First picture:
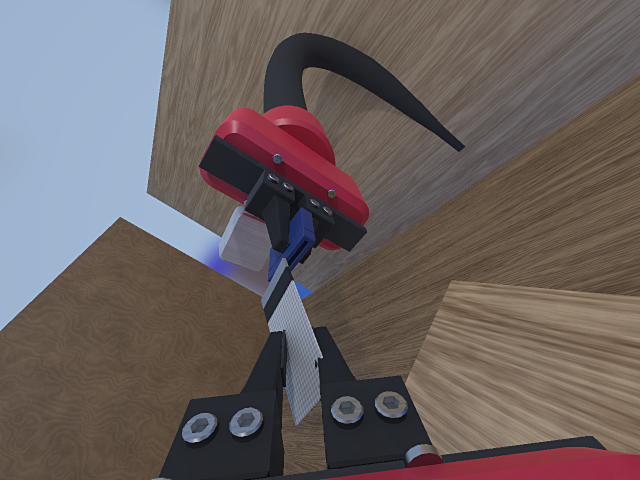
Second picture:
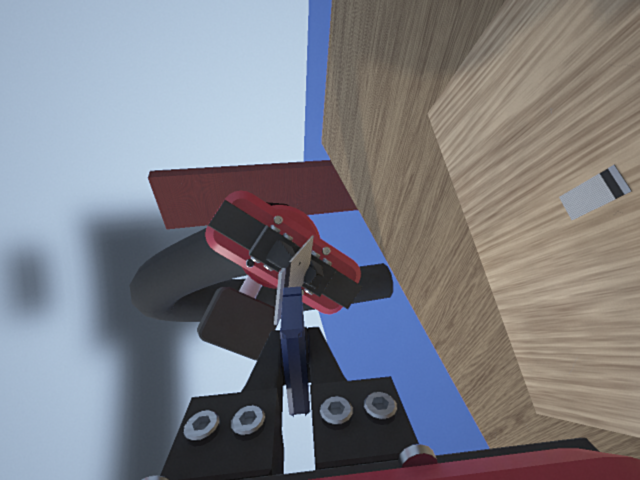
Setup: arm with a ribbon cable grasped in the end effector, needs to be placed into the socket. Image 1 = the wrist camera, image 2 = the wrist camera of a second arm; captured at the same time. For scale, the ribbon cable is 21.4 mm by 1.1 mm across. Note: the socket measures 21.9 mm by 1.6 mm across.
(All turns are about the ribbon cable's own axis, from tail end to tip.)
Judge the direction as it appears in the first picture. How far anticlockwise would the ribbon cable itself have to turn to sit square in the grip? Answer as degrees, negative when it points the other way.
29
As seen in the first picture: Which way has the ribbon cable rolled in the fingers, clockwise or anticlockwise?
Clockwise
